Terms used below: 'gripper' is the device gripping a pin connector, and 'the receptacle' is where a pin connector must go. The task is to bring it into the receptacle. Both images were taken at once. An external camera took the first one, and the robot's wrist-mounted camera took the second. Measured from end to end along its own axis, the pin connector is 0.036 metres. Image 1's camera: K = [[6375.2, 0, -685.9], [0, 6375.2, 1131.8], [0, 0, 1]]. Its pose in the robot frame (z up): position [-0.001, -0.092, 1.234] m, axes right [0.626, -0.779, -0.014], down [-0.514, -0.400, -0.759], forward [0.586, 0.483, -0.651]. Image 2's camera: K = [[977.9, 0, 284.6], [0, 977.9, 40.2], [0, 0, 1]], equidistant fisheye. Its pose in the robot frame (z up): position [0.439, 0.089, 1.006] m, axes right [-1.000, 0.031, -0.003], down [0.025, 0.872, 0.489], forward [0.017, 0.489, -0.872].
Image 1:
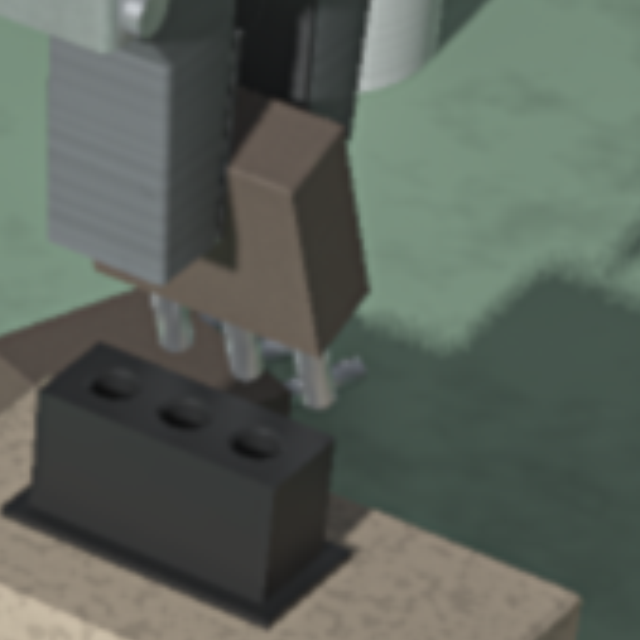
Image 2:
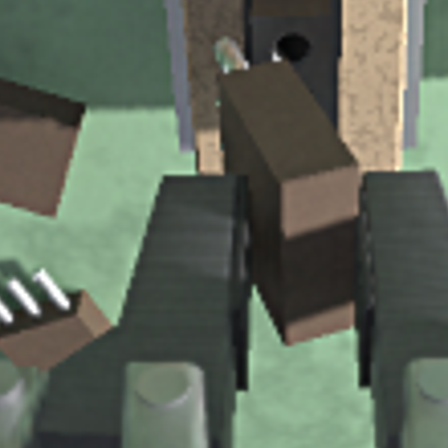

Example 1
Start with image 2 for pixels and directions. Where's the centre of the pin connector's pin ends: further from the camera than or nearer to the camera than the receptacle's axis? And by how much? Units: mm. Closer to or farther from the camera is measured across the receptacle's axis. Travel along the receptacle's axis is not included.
Nearer, 0.3 mm

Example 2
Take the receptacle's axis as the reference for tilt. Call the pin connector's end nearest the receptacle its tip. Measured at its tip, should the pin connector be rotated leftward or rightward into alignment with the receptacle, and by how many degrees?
Rightward, 20°

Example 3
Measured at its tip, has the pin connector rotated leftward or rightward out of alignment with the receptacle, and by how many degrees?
Leftward, 20°
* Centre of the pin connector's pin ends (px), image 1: (247, 367)
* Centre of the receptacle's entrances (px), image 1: (185, 413)
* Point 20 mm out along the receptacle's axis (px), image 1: (201, 234)
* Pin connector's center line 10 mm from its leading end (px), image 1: (235, 299)
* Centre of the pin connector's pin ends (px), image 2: (227, 98)
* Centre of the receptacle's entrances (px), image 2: (293, 100)
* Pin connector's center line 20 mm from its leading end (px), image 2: (274, 181)
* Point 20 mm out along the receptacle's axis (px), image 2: (293, 187)
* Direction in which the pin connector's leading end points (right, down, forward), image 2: [-0.34, -0.46, 0.82]
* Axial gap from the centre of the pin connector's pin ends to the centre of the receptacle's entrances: 0.8 mm
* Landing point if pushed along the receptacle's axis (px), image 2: (227, 95)
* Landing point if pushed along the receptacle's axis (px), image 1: (247, 374)

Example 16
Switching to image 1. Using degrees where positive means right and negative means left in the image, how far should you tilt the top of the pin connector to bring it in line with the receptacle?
10°
